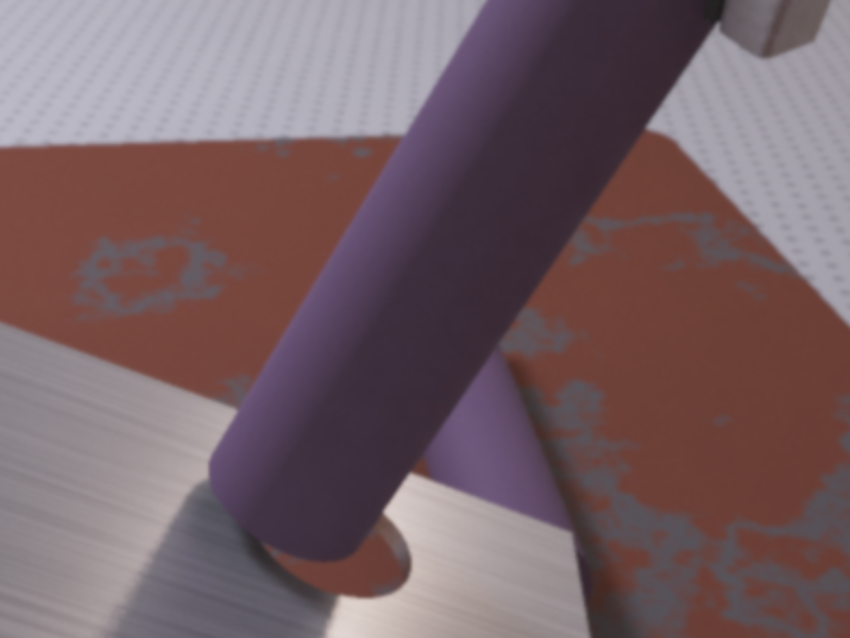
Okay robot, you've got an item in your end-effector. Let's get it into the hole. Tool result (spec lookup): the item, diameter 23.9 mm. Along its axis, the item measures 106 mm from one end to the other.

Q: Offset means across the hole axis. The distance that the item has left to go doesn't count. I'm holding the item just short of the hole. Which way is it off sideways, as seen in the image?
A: Left.
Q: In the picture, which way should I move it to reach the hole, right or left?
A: right
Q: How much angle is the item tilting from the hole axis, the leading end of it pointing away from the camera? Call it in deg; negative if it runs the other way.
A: -2.1
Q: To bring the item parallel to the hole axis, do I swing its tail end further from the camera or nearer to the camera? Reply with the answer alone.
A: nearer
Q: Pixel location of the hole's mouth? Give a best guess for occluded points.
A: (333, 535)
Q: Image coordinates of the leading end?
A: (287, 498)
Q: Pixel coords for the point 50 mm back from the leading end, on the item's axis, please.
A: (475, 205)
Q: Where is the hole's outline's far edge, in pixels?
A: (354, 492)
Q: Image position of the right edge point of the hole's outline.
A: (410, 575)
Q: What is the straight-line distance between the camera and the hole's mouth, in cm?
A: 20.0 cm
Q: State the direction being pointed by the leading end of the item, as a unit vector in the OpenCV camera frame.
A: [-0.51, 0.77, 0.38]
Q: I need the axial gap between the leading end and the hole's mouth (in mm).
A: 3.1 mm
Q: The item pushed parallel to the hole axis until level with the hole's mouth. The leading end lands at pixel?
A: (279, 514)
